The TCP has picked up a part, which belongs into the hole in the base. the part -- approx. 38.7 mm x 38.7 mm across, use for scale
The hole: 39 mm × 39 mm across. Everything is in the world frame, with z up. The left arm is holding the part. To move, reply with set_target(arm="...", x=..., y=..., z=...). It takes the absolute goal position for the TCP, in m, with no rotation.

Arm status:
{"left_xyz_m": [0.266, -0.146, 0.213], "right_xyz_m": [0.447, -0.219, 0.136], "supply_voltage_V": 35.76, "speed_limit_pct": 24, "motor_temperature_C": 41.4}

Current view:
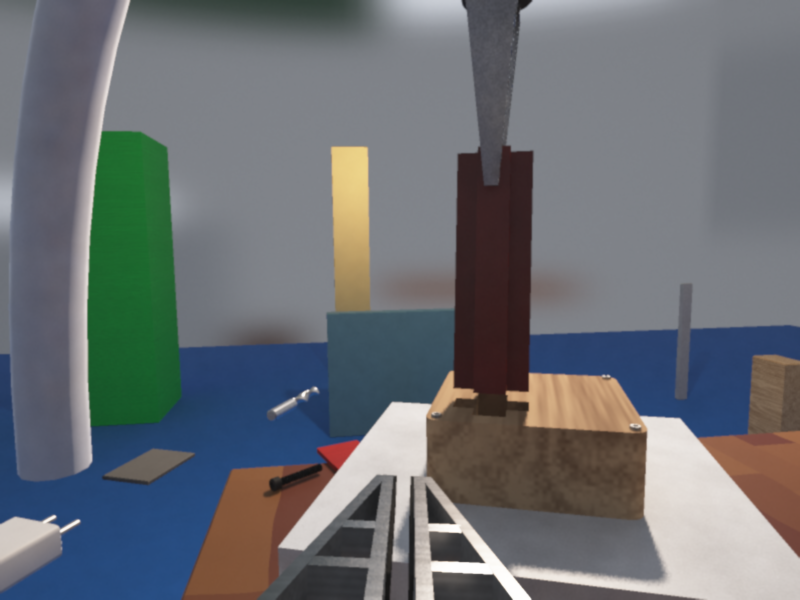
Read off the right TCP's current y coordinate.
-0.219 m

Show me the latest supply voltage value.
35.76 V
